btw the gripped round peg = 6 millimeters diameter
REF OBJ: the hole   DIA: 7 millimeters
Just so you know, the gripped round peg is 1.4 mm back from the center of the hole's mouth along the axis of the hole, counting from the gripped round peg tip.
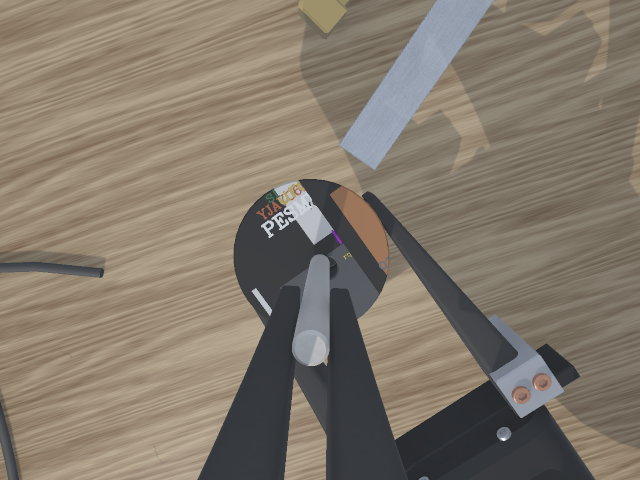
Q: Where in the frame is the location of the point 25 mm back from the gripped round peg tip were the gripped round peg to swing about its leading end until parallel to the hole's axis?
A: (315, 279)
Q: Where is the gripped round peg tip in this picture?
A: (319, 263)
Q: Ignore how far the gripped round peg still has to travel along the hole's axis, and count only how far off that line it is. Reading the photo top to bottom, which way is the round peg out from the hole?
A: Toward the top
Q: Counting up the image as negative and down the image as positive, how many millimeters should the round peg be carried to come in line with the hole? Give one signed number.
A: +1.6 mm
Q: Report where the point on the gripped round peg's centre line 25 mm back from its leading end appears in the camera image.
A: (317, 282)
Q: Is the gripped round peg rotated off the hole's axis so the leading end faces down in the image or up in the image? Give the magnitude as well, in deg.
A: 1.7° up
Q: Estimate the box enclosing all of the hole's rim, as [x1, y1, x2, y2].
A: [315, 256, 337, 278]
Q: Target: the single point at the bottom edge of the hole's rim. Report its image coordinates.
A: (326, 278)
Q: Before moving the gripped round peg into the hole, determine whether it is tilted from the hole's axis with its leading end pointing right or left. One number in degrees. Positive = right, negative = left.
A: -1.5
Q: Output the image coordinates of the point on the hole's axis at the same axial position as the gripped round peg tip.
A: (326, 268)
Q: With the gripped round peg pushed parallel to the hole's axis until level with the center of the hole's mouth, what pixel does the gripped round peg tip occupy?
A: (320, 262)
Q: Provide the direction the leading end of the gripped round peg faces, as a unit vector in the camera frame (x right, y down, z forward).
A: [0.02, -0.14, 0.99]
